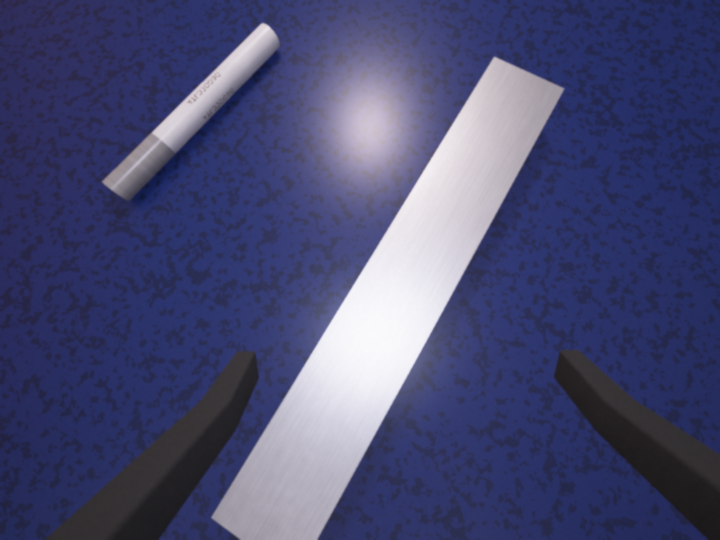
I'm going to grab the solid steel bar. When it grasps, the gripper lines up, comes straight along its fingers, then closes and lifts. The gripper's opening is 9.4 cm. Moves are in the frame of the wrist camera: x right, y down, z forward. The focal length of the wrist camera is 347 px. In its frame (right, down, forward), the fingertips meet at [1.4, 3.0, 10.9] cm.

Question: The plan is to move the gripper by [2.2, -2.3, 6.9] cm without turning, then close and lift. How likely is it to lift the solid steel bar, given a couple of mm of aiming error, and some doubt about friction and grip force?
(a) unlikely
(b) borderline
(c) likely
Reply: a
